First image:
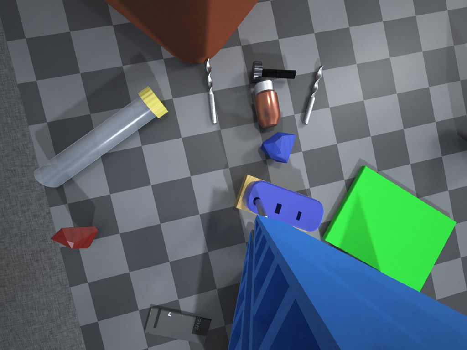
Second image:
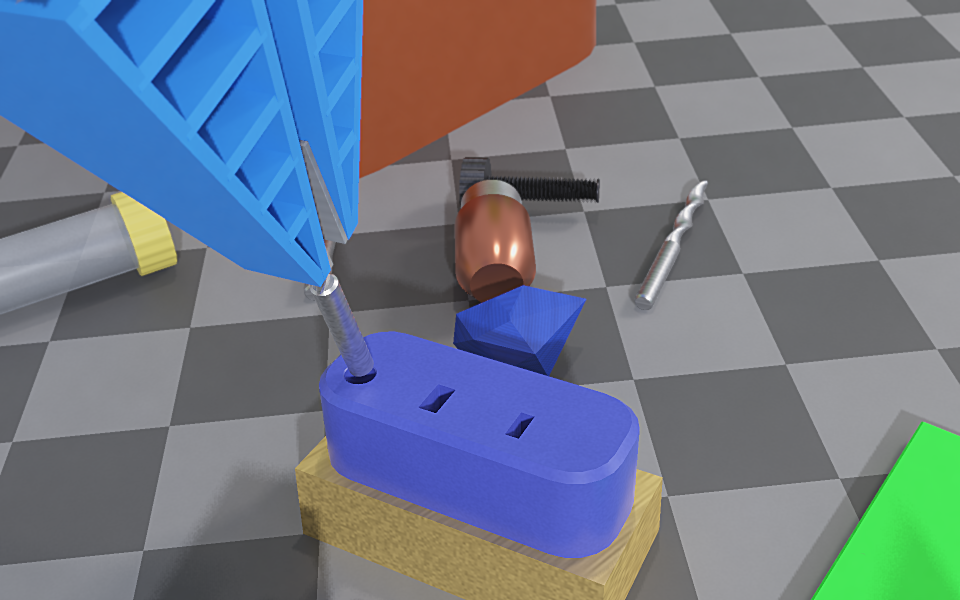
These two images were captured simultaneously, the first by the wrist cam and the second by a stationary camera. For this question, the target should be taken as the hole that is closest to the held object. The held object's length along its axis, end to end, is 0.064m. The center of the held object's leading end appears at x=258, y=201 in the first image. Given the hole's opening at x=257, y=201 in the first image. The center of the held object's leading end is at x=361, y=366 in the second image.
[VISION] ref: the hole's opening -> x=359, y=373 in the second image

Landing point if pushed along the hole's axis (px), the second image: x=362, y=374
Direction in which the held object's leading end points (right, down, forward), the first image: [0.00, -0.27, 0.96]
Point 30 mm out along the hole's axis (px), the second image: x=346, y=253
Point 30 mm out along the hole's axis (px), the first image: x=268, y=205
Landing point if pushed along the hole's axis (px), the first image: x=257, y=201

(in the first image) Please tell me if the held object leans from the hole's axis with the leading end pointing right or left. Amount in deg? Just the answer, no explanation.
Right, 6 degrees

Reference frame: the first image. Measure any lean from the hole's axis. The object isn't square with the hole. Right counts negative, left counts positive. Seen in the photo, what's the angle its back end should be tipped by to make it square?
-6°

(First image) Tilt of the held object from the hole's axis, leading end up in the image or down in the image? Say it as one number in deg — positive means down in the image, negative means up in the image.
-19
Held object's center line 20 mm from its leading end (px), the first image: x=262, y=213

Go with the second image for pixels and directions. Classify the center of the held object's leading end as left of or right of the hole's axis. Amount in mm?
Right, 0.5 mm
